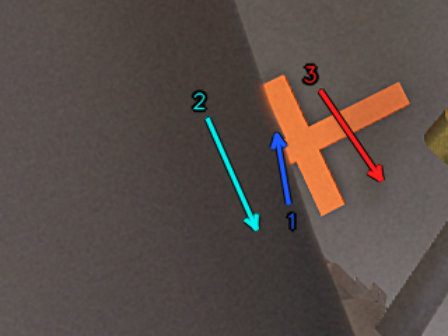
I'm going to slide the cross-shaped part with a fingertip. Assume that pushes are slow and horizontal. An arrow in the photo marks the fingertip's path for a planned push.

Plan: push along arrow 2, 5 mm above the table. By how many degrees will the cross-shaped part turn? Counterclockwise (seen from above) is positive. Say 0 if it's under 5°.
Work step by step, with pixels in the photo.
The push goes from (207, 119) to (255, 228).
In the photo, it goes mostly down.
The center of mass is at (303, 144).
The push's line passes left of the center of mass.
Pushing down, left of the center of mass, turns it counterclockwise.
Answer: 33
